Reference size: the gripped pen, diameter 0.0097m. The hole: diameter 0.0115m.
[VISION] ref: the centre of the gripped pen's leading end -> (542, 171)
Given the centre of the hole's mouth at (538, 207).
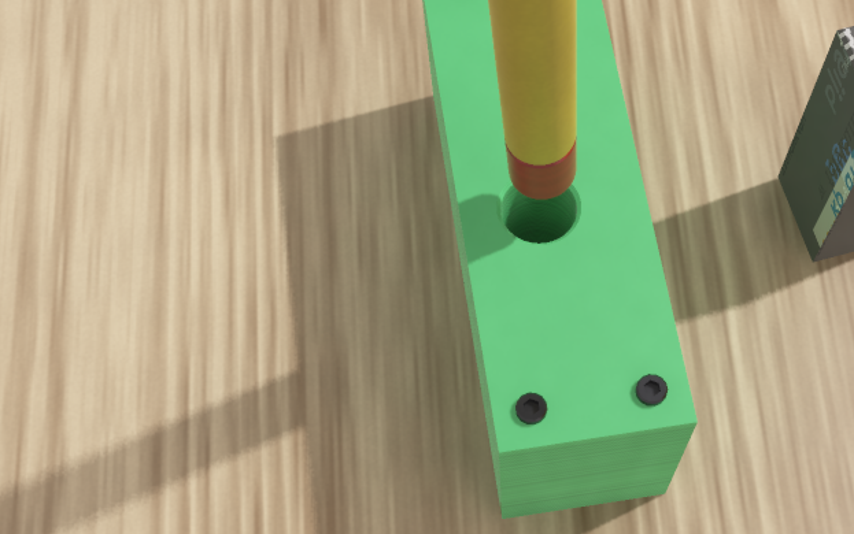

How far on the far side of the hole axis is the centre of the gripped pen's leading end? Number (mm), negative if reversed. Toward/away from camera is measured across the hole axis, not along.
0.7

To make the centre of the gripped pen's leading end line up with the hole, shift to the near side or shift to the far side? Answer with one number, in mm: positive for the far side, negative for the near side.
-0.7

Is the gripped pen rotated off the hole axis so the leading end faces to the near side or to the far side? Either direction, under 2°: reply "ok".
far side

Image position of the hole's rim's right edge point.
(577, 208)

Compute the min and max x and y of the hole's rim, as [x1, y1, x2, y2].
[500, 173, 577, 241]

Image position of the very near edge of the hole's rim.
(537, 241)

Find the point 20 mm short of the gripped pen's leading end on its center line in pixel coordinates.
(538, 102)

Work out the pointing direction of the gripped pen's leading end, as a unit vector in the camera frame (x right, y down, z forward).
[0.08, 0.29, 0.95]

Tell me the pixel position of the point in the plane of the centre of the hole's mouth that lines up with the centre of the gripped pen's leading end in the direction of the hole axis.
(541, 202)
